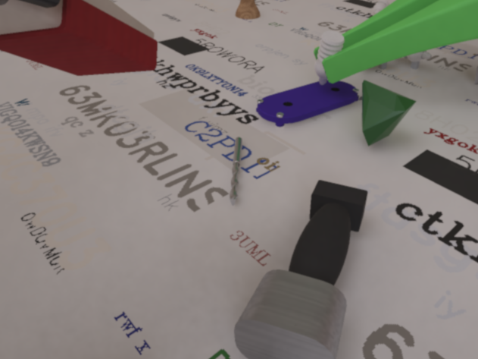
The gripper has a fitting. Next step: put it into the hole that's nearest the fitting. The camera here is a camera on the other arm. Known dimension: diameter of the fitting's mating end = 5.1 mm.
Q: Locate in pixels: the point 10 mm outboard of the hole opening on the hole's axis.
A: (336, 74)
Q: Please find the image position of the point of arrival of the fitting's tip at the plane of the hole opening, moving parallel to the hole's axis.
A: (321, 91)
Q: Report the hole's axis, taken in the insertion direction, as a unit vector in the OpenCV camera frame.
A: [-0.04, 0.80, 0.60]
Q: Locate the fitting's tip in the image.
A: (321, 83)
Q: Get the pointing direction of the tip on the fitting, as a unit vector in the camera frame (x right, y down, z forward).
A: [-0.15, 0.65, 0.74]
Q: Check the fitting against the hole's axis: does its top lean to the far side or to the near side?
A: near side
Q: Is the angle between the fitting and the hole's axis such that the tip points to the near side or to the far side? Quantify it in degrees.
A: far side, 11.5°
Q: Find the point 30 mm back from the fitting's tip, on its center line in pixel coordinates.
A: (332, 39)
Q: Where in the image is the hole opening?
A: (335, 89)
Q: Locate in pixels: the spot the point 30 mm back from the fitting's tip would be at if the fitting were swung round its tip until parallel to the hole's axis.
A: (326, 34)
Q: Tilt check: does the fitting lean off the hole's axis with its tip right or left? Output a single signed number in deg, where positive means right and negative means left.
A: -7.8
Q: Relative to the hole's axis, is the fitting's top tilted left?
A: no
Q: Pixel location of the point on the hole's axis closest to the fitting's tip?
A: (336, 81)
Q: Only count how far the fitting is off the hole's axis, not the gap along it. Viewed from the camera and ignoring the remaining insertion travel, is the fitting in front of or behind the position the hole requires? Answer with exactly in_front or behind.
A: in_front
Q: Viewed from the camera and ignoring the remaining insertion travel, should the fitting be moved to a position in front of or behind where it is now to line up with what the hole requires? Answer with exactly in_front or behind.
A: behind
